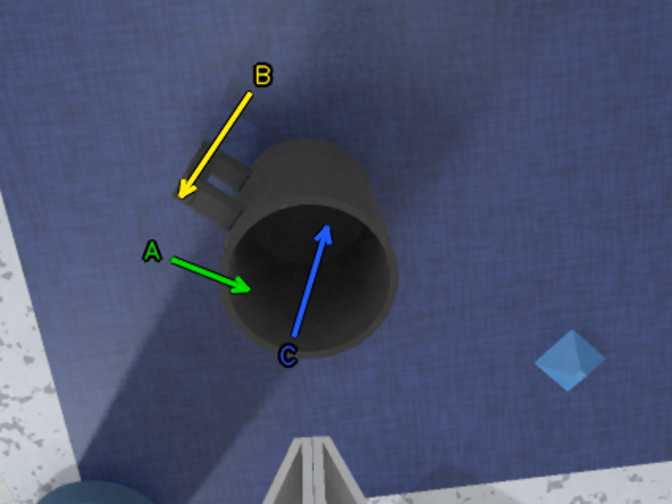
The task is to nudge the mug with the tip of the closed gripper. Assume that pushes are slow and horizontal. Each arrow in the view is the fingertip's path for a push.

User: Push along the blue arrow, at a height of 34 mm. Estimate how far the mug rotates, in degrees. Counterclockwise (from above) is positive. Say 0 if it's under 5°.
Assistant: 25
